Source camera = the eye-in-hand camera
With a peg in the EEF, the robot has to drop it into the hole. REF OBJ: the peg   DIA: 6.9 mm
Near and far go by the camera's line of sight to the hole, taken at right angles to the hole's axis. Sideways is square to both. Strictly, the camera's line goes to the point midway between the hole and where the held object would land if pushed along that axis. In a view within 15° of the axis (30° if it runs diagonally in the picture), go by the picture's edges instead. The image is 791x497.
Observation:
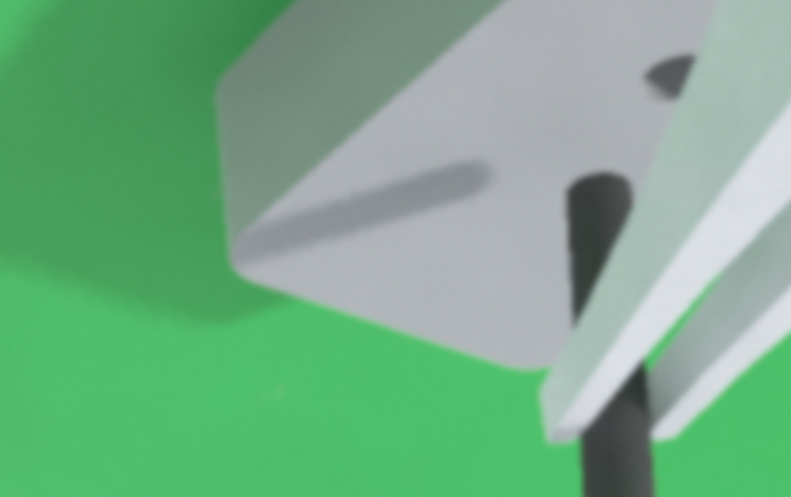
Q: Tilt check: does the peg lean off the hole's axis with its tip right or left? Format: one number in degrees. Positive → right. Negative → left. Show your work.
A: Tip at [598, 191]
30 mm back along its center line: [614, 437]
If it were straight, that would be at [651, 437]
The difference has a component of 34.9 px left
At about 10.76 px/mm, that's 34.9 / 10.76 = 3.2 mm
Its tail end leans asin(3.2 / 30) = 6° that way, so its tip points right
So: 6
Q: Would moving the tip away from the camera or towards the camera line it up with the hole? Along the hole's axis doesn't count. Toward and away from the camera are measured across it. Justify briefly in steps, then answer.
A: Tip at [598, 191], hole at [674, 78]
Gap along the axis ≈ 6.9 mm
Pushed straight in, it lands at [587, 140]
Its miss has a component of 33.8 px away from the camera
Scale that way ≈ 5.7 px/mm
Offset = 33.8 / 5.7 = 5.9 mm
So: Towards
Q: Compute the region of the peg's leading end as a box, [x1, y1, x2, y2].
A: [564, 171, 632, 211]
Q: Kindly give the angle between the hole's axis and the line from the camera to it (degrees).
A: 53
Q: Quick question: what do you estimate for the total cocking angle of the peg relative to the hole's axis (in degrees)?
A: 7
